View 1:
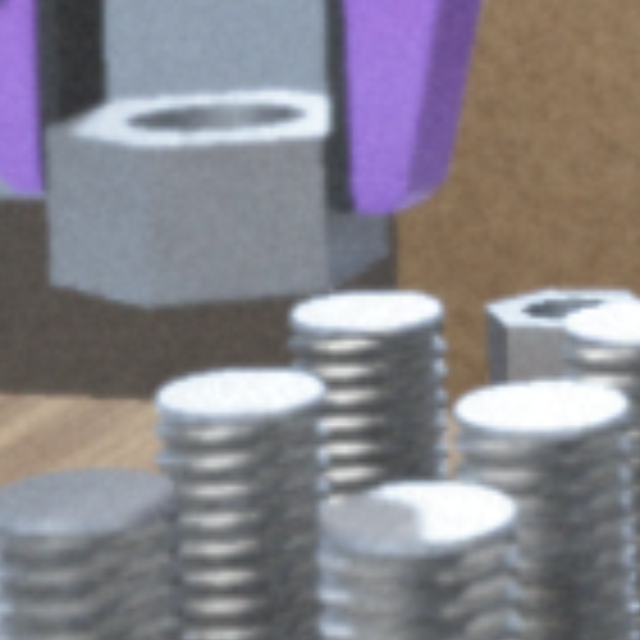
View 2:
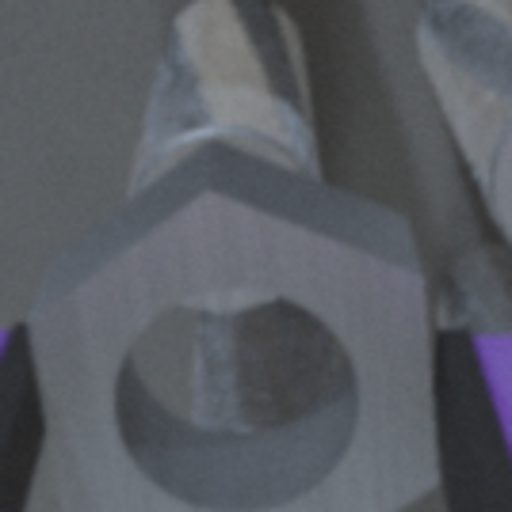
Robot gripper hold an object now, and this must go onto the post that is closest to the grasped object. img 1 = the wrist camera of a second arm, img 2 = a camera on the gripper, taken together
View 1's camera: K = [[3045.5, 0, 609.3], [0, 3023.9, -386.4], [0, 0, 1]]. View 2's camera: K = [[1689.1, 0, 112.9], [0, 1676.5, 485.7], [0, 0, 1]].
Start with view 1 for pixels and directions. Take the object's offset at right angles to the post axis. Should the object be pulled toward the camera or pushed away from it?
pushed
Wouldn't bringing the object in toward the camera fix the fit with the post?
No
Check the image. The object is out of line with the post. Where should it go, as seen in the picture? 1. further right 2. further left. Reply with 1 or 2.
1
